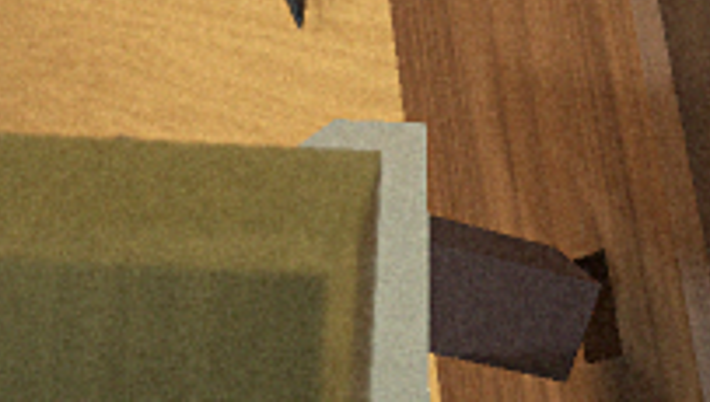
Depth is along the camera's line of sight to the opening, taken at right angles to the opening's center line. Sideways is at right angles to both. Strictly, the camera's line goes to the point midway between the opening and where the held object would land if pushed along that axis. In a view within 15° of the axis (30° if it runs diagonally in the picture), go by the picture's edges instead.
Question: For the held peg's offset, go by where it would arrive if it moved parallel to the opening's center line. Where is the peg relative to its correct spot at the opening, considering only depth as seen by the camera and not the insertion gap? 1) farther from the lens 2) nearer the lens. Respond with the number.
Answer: 2
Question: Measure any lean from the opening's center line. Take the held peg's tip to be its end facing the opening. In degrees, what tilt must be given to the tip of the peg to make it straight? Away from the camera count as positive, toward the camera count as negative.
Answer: -14°
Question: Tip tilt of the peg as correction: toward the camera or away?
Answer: As correction, the tip should be tilted 14° toward the camera.
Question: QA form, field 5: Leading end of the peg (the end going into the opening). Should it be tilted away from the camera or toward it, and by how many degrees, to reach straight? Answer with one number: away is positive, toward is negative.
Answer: -14°
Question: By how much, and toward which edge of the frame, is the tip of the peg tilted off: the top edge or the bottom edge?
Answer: 17° toward the bottom edge
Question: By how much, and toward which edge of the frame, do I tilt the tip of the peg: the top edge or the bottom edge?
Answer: 17° toward the top edge
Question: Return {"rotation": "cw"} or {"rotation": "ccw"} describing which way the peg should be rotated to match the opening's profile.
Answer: {"rotation": "ccw"}
